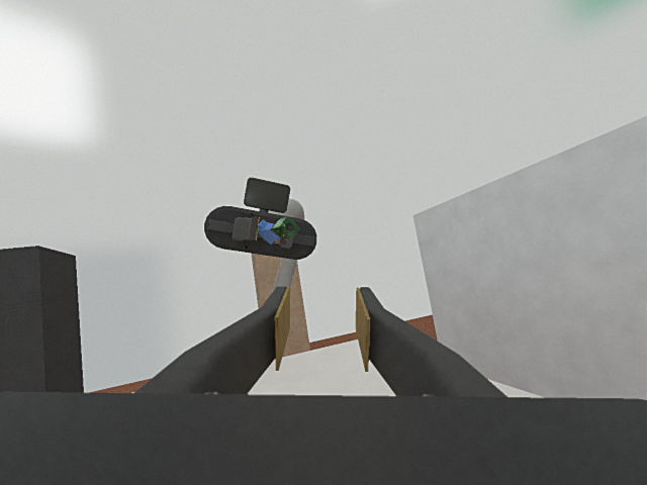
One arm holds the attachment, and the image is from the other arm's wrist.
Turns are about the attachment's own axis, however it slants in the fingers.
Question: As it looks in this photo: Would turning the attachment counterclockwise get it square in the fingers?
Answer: yes
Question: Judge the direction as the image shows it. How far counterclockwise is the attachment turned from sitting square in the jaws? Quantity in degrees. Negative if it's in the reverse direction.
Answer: -30
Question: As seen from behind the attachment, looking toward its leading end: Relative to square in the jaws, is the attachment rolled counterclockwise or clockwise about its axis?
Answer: counterclockwise
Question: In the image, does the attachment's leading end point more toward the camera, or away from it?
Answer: toward
